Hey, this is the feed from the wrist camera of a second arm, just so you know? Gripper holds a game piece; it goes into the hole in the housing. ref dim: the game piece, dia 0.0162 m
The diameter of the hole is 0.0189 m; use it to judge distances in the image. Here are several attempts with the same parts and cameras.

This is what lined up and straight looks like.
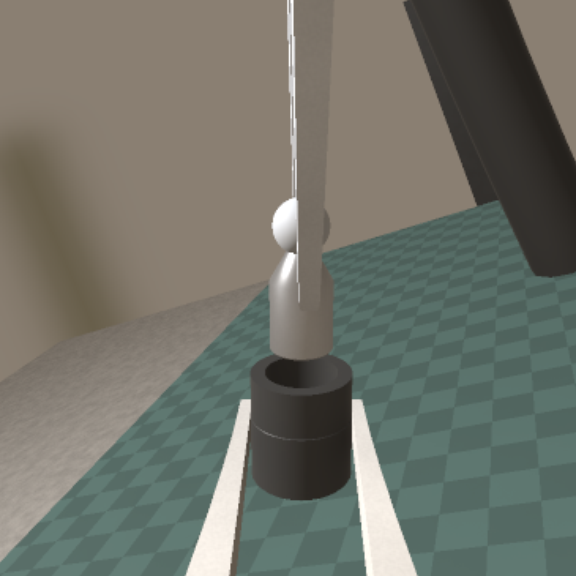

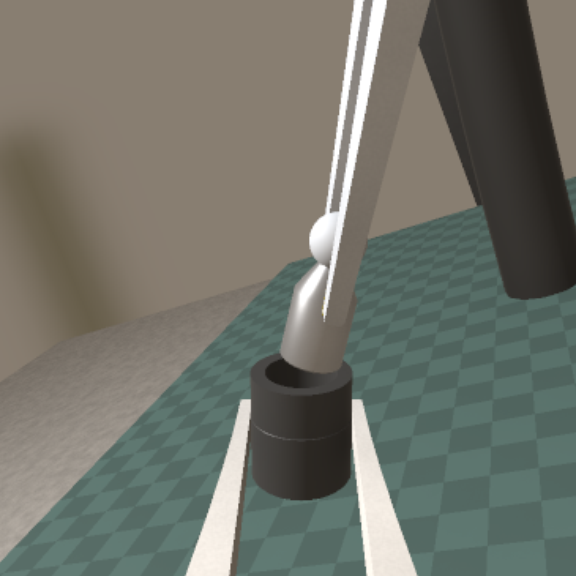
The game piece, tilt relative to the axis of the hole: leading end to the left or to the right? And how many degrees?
12° left

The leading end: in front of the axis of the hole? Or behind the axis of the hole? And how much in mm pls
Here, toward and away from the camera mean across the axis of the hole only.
0 mm
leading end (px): (310, 358)
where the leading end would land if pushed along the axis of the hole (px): (310, 371)
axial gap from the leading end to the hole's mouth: 3 mm

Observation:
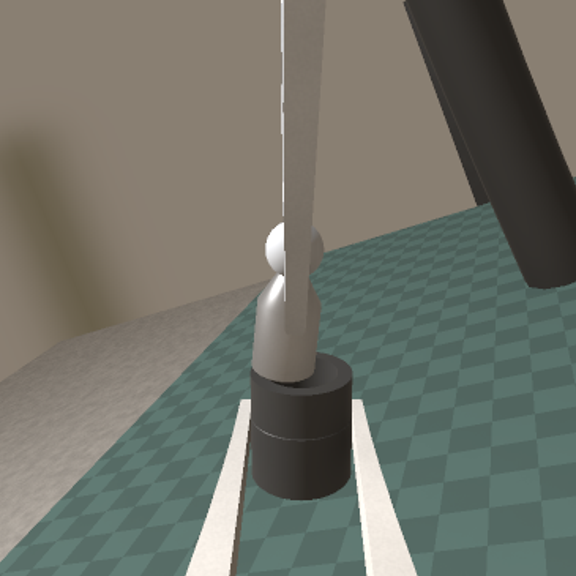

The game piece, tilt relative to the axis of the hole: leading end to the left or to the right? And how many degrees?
6° left

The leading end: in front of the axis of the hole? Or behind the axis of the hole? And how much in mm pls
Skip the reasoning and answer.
0 mm
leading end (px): (283, 367)
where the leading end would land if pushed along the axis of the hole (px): (283, 371)
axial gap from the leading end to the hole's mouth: 1 mm

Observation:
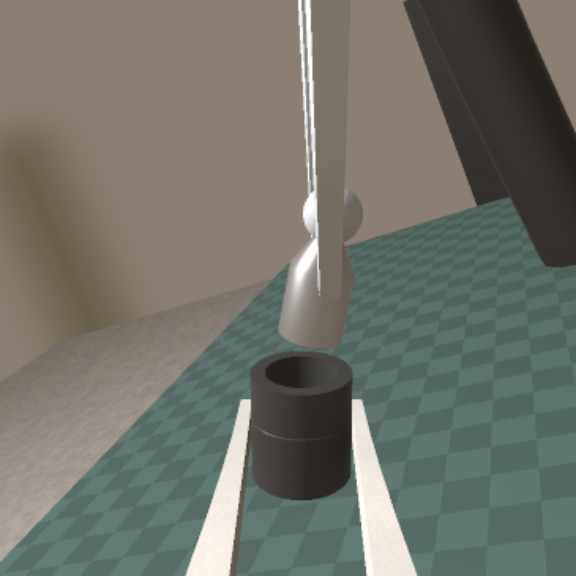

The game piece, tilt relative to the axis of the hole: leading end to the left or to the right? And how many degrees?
10° left

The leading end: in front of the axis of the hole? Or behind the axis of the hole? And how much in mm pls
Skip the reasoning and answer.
3 mm in front
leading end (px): (309, 336)
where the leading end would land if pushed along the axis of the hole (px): (309, 375)
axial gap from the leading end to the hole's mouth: 11 mm

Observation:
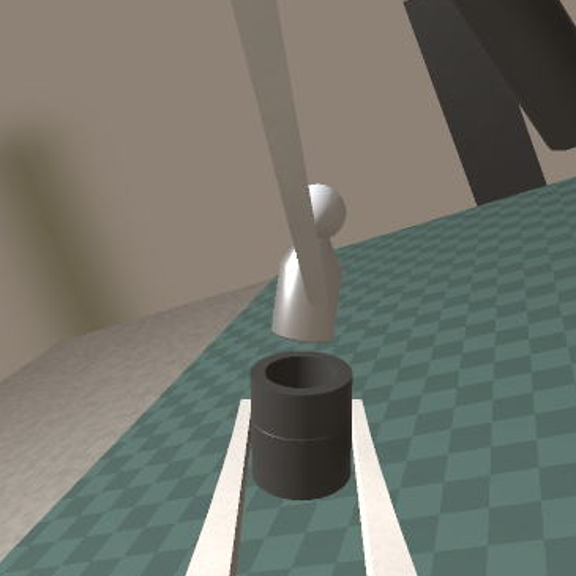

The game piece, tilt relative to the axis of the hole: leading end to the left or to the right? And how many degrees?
7° left

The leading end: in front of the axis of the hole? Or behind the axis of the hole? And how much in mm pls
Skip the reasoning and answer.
2 mm behind
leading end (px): (302, 334)
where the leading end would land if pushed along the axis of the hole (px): (302, 368)
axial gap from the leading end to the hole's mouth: 9 mm

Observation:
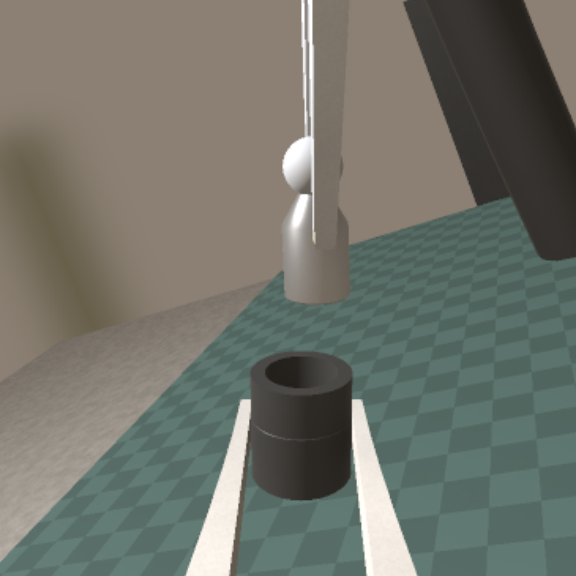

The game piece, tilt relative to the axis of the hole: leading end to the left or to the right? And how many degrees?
2° right

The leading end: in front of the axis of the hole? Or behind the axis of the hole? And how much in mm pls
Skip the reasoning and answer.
4 mm in front
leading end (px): (317, 295)
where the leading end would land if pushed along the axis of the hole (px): (317, 378)
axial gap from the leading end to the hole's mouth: 22 mm

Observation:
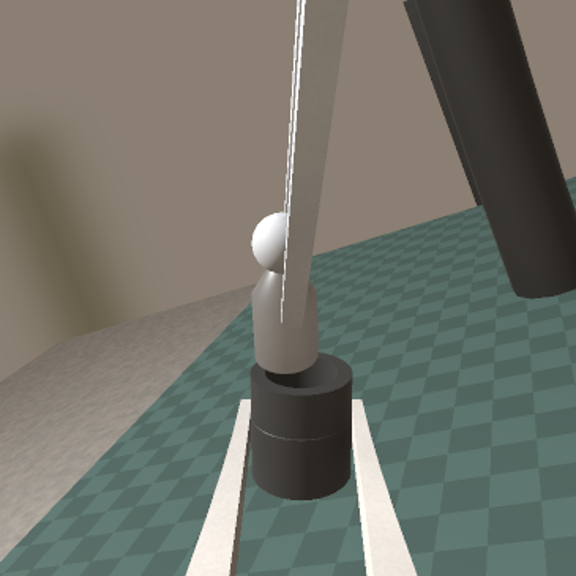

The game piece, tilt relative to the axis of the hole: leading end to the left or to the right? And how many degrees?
2° right

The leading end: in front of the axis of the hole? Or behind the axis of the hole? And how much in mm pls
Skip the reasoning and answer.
0 mm
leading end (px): (286, 355)
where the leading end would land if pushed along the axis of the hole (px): (286, 371)
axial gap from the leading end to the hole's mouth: 4 mm

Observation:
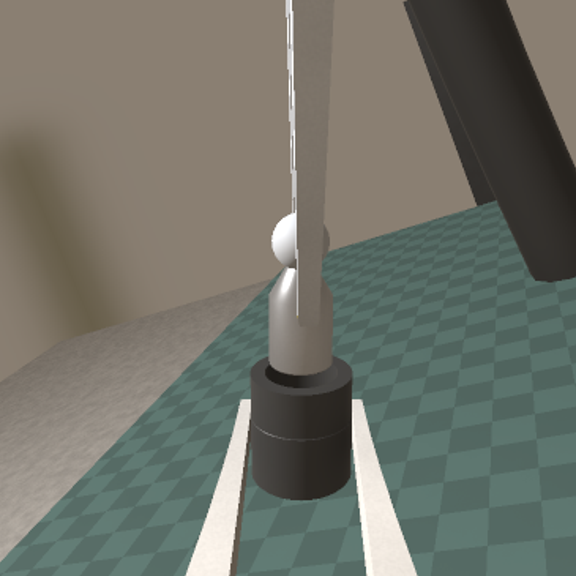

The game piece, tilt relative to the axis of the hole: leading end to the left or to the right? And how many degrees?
0°

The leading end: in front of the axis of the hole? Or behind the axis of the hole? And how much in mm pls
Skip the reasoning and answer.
0 mm
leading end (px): (300, 362)
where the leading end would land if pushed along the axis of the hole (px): (300, 371)
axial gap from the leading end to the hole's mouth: 2 mm
